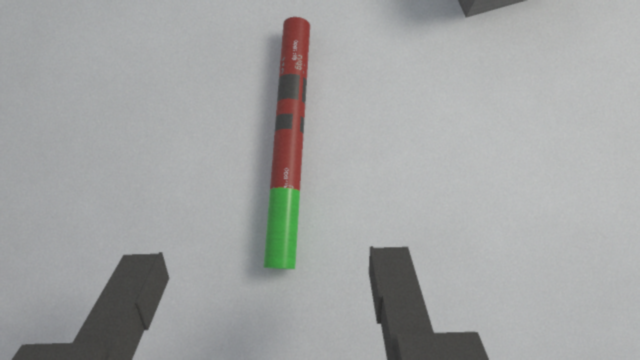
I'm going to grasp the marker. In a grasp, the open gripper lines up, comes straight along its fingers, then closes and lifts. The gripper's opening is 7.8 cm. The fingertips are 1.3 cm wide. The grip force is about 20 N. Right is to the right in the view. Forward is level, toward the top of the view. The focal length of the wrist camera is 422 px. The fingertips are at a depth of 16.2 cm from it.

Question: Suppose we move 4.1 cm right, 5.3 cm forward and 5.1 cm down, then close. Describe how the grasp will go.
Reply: A finger hits the marker on the way in.

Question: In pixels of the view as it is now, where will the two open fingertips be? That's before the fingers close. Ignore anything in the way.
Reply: (287, 169) and (433, 165)

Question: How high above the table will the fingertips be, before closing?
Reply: 1.0 cm
